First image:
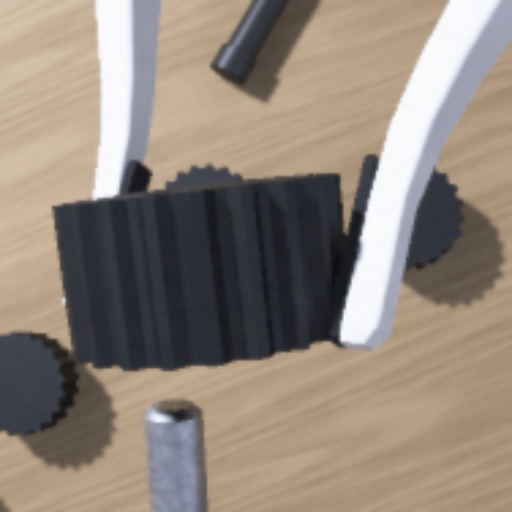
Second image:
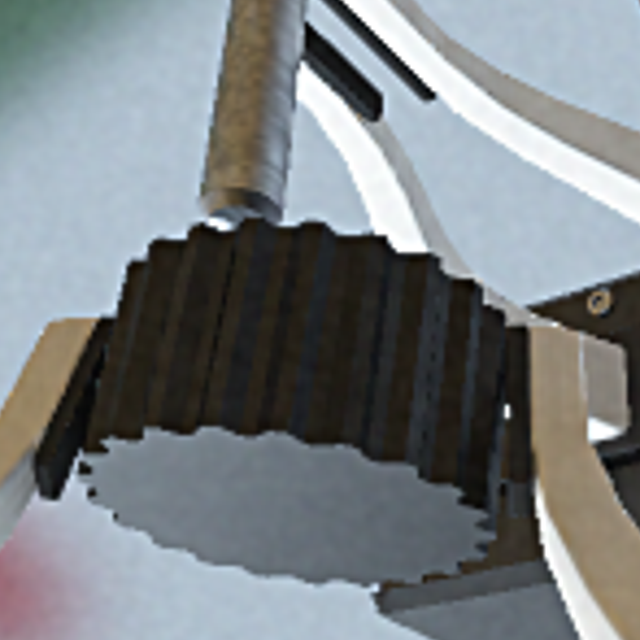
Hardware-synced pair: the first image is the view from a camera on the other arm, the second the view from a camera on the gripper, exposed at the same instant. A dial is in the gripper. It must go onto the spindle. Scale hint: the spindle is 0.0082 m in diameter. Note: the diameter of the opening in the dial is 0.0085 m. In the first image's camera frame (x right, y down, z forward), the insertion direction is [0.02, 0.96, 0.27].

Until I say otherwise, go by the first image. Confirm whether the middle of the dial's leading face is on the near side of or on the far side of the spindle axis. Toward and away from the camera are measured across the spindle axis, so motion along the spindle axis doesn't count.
near side
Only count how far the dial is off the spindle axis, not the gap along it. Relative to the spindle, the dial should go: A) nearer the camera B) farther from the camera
B
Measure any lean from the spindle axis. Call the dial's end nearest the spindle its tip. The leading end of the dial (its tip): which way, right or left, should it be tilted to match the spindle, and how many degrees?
Left, 4°
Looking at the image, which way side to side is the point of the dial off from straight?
Right
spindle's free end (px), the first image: (172, 404)
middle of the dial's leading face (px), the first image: (212, 336)
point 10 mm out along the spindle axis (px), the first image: (168, 332)
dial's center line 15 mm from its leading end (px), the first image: (199, 219)
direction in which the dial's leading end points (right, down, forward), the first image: [0.10, 0.96, 0.26]
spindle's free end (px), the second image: (238, 223)
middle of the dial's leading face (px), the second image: (314, 324)
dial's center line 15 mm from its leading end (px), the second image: (290, 474)
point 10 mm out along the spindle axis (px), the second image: (227, 313)
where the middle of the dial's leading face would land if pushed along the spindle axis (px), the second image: (322, 230)
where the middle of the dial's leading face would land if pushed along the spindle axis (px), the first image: (216, 414)
